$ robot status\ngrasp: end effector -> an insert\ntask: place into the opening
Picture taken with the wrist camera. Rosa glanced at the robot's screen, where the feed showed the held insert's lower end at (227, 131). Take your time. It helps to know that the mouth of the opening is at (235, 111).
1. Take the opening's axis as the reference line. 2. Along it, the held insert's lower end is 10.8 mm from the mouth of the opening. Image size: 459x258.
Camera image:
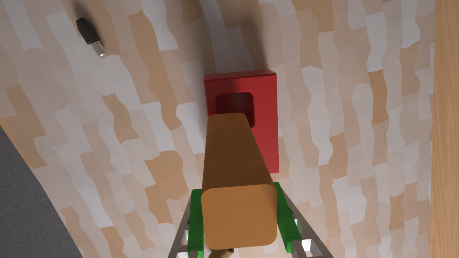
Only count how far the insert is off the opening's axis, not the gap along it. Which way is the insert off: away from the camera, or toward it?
away

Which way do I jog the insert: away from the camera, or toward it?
toward

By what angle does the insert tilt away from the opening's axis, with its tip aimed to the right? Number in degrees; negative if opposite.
1

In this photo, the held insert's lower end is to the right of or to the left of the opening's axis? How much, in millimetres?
Left, 11.3 mm

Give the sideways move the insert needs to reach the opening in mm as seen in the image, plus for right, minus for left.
+11.3 mm

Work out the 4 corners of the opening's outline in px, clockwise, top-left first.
(214, 95), (252, 91), (254, 127), (218, 131)

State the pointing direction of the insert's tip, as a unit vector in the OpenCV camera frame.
[-0.06, -0.33, 0.94]

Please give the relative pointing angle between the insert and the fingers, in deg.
7°

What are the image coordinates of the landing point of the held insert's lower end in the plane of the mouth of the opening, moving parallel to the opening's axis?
(226, 127)
